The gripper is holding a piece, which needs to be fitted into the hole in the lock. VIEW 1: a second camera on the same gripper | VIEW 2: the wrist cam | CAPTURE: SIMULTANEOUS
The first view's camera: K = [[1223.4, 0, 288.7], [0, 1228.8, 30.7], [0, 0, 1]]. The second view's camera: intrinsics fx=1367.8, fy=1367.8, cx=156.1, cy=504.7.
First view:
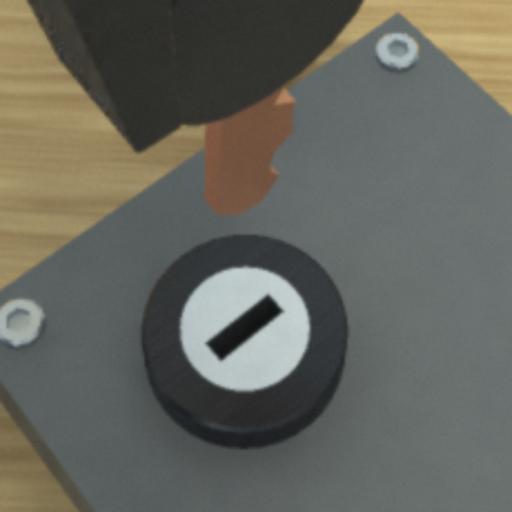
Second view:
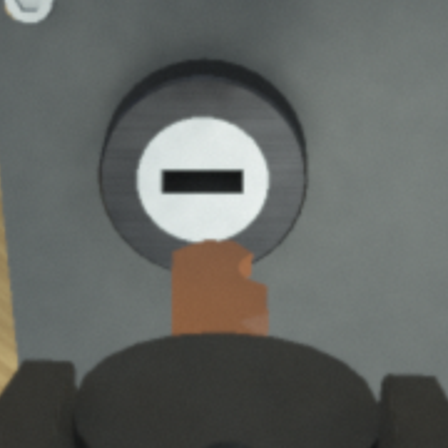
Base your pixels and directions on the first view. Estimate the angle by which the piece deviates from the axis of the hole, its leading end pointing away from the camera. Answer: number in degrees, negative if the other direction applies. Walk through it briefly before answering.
If it were straight, the piece would be seen about 28° from end-on
It's seen about 30° from end-on
Its back end leans 30 - 28 = 2° away from the camera, so its leading end points towards the camera
=> -2
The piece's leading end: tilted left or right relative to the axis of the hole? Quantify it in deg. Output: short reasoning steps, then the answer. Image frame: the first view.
Leading end at (245, 198)
30 mm back along its center line: (259, 15)
If it were straight, that would be at (245, 23)
The difference has a component of 13.6 px right
At about 12.21 px/mm, that's 13.6 / 12.21 = 1.1 mm
Its back end leans asin(1.1 / 30) = 2° that way, so its leading end points left
=> 2° left
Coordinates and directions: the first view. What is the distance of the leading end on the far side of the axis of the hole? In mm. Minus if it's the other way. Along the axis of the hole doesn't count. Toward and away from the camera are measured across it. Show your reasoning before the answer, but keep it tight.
The first view: leading end at (245, 198), hole at (245, 327)
The second view: leading end at (217, 250), hole at (202, 181)
Let g be the gap along the axis, d the offset away from the first view's camera, and s the offset to the right in the first view
s ≈ 0.1 mm
In the first view it looks 12.6 mm out along the axis: 0.38 g + 0.93 d = 12.6
In the second view it looks 6.5 mm out along the axis: 0.38 g - 0.77 d + 0.51 s = 6.5
Solving: g = 24.3 mm, d = 3.6 mm
=> 3.6
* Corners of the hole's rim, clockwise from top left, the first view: (204, 343), (268, 293), (284, 311), (220, 362)
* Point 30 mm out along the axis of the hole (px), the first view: (244, 205)
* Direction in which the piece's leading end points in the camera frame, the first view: [-0.06, 0.61, 0.79]
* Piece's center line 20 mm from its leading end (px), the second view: (222, 349)
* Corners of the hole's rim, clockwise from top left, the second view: (160, 169), (244, 168), (244, 193), (161, 193)
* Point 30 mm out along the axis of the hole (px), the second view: (191, 301)
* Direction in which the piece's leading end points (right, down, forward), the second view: [0.02, -0.58, 0.81]
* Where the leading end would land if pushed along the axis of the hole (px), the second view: (223, 158)
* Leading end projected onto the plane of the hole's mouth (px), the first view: (246, 297)
